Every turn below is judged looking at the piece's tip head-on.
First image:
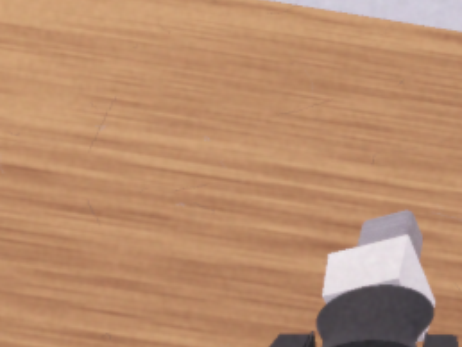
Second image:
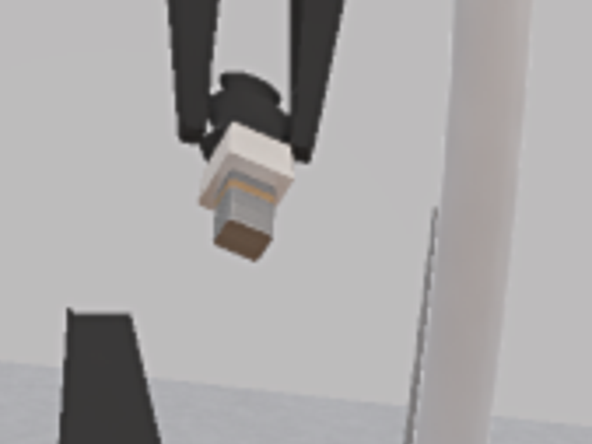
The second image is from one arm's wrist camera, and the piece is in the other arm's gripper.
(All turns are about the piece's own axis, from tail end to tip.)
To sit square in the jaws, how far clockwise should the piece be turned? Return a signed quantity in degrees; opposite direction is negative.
-16
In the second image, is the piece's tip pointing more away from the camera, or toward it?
Toward
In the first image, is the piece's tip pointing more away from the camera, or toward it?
Away
